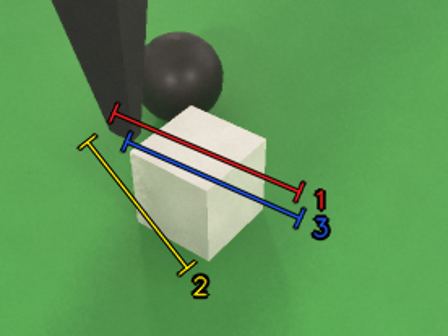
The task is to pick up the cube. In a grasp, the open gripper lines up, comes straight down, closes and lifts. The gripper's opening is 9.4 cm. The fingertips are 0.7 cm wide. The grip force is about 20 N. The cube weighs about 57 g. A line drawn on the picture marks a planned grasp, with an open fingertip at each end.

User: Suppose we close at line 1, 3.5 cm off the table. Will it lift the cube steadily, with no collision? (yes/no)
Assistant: yes
